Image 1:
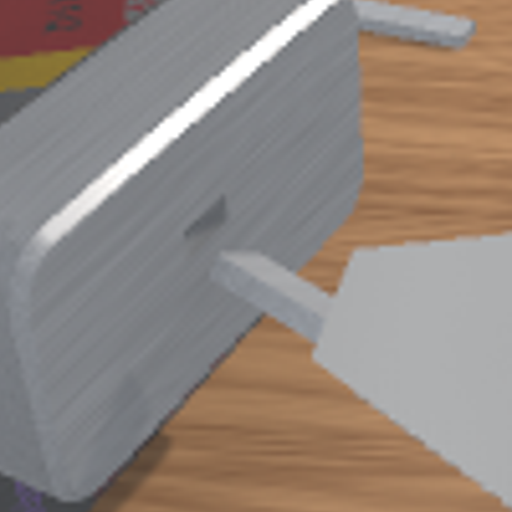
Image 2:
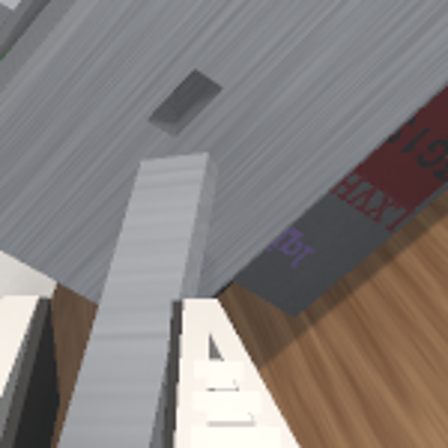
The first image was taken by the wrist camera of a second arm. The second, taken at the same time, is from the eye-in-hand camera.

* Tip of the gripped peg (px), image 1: (236, 265)
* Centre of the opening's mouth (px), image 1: (206, 226)
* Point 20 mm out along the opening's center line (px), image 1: (315, 261)
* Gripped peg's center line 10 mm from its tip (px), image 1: (280, 293)
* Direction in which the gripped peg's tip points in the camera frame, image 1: [-0.76, -0.41, 0.51]
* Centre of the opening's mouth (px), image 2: (184, 104)
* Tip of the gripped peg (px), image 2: (179, 165)
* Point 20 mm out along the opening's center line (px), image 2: (177, 206)
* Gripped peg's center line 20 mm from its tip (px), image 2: (145, 310)
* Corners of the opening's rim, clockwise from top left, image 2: (194, 68), (223, 88), (175, 138), (146, 119)
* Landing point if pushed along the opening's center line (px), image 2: (182, 129)
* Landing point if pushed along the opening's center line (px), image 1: (194, 252)
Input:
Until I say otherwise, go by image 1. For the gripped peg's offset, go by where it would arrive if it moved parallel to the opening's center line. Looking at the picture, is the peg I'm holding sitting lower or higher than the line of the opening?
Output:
lower
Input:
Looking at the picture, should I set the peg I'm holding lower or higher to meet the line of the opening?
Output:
higher
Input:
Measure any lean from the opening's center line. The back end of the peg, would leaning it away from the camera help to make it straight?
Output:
Yes
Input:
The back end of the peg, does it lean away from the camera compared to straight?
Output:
No
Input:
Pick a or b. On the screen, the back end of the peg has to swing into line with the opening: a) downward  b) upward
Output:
b
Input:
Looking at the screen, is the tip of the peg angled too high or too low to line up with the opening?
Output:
Too high
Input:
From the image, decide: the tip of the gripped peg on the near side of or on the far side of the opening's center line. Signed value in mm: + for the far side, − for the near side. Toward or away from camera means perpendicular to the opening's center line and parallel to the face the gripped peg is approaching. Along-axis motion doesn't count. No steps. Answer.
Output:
-1.0
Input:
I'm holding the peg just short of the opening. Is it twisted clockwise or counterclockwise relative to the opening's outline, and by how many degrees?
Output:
Clockwise, 31 degrees.
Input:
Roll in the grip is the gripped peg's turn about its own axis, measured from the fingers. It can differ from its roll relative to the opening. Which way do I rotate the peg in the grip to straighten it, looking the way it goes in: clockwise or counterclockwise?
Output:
clockwise
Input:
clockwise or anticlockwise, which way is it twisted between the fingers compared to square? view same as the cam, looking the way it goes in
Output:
anticlockwise
